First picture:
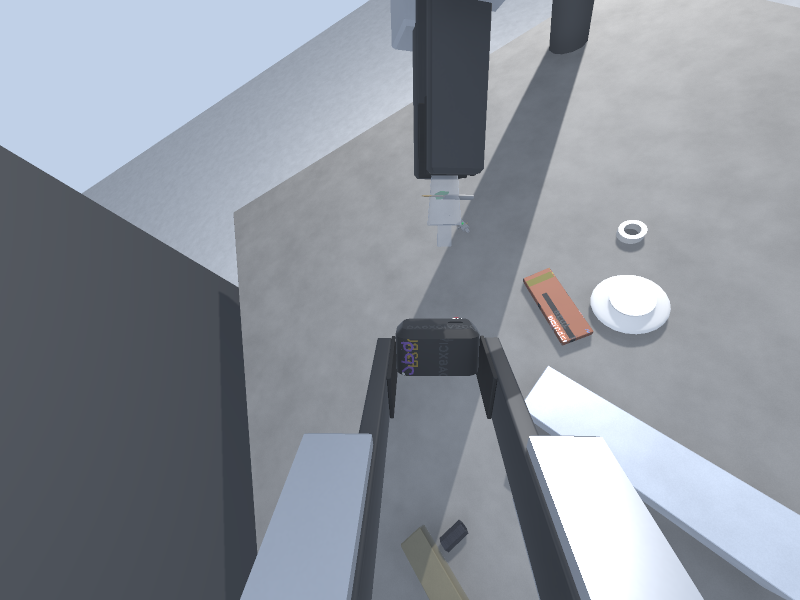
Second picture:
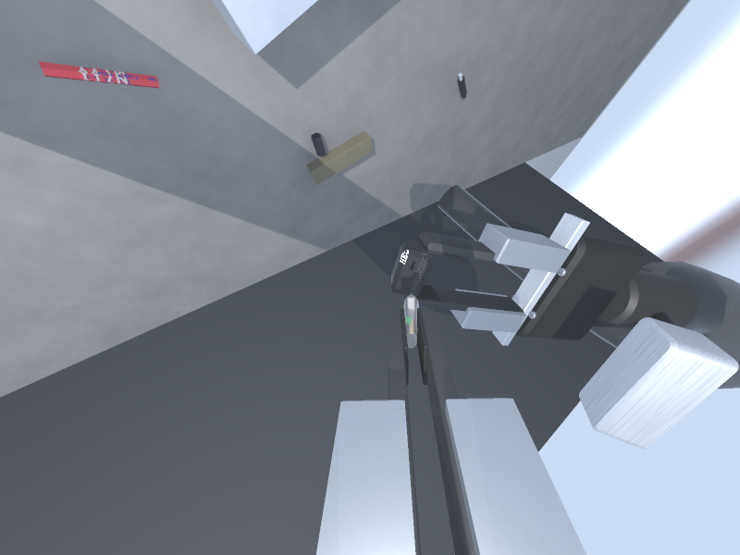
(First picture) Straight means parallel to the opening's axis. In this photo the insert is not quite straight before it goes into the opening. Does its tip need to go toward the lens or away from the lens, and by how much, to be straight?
Away from the lens, 3°

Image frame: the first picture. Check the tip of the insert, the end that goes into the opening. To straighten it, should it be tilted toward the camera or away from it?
Away from it

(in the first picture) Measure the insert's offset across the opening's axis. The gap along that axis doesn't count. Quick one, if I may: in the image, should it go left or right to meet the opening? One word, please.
right
